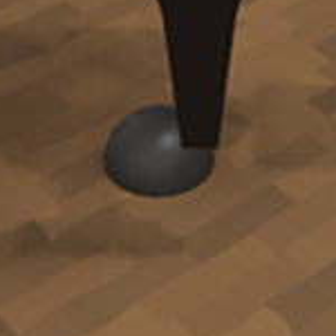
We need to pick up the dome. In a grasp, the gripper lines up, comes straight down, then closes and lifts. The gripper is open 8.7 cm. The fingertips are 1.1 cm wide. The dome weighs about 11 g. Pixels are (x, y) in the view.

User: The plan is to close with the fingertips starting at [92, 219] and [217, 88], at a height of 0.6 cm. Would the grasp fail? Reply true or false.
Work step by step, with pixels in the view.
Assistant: Way in: clear.
The fingers overlap it by 1.5 cm from their tips.
Width at the pads: 3.9 cm
Once gripped, the pads press on it about 20° from head-on.
Weight: about 11 g
Center of mass: [158, 144], 0.1 cm horizontally from the middle of where it's gripped
The pads can hold that.
Answer: false
